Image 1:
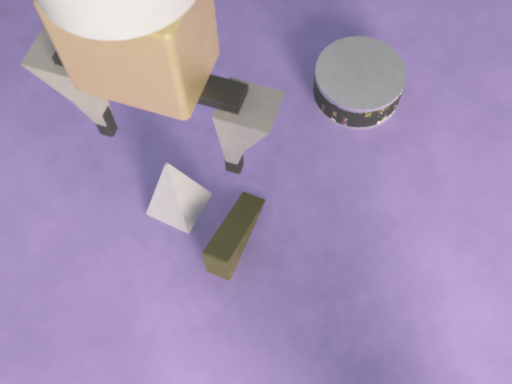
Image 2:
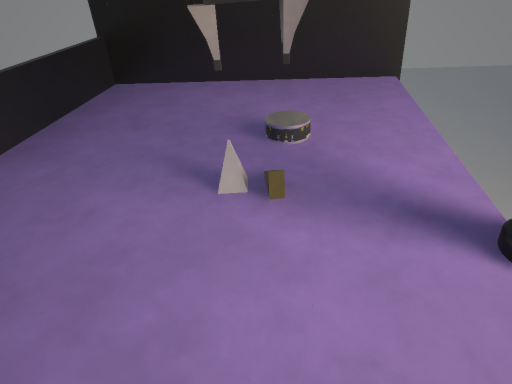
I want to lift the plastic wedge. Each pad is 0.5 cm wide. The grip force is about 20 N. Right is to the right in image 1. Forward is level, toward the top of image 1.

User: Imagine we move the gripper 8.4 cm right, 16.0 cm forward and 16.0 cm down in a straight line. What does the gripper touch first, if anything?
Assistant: The can
